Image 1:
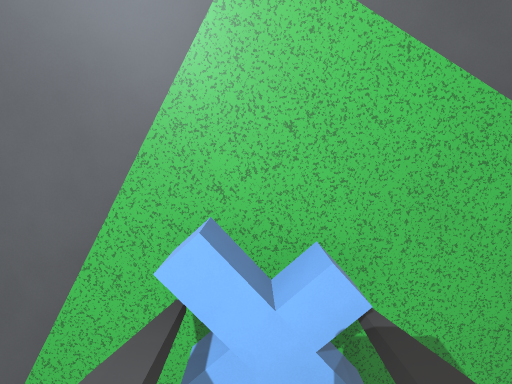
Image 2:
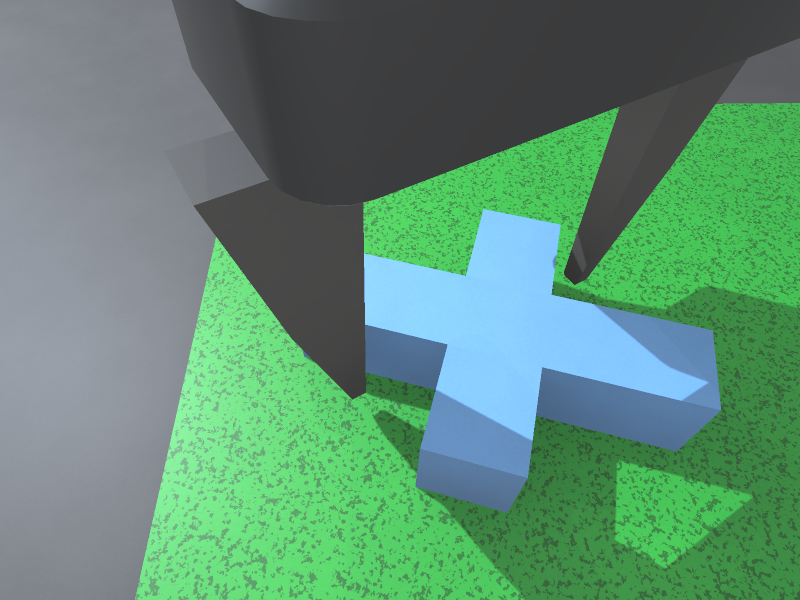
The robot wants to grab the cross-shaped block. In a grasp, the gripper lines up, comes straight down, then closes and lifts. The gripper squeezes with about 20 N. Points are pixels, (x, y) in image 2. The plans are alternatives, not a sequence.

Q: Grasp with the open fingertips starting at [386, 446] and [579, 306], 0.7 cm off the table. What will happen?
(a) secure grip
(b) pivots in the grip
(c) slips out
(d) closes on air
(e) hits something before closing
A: a

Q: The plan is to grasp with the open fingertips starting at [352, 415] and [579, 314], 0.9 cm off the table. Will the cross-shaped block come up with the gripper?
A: Yes.

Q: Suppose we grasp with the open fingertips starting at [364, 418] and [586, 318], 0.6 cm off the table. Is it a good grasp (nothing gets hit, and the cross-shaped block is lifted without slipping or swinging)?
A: Yes.

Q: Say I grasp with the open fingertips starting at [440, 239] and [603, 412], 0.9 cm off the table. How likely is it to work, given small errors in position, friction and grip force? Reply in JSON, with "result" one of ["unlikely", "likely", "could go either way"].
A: {"result": "unlikely"}

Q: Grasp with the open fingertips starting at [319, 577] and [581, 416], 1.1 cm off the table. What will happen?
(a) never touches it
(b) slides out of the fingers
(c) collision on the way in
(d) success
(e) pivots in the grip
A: c

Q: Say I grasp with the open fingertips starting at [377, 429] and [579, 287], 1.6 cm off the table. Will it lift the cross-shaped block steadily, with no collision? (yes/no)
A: yes

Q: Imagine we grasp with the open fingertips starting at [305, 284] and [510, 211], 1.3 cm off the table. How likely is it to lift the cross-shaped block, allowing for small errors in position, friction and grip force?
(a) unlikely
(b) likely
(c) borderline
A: a
